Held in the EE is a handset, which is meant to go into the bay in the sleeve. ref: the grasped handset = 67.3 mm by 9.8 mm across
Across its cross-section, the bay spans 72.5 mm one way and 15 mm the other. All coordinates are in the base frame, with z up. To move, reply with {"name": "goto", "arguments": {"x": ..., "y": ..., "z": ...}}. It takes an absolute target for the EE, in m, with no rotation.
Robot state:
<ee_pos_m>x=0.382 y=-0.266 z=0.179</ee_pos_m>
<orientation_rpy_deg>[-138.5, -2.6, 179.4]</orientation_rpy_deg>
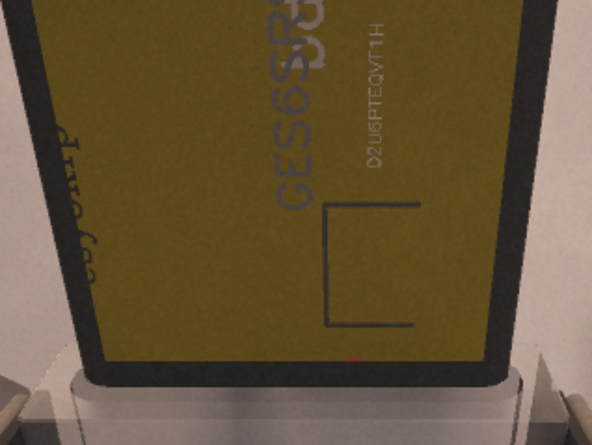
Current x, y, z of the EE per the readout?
x=0.382 y=-0.266 z=0.179
